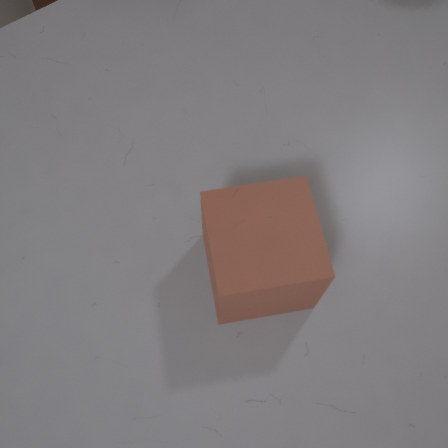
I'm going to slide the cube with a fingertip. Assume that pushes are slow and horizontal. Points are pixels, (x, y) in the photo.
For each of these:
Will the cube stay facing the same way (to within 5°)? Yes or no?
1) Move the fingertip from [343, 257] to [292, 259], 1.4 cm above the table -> Yes
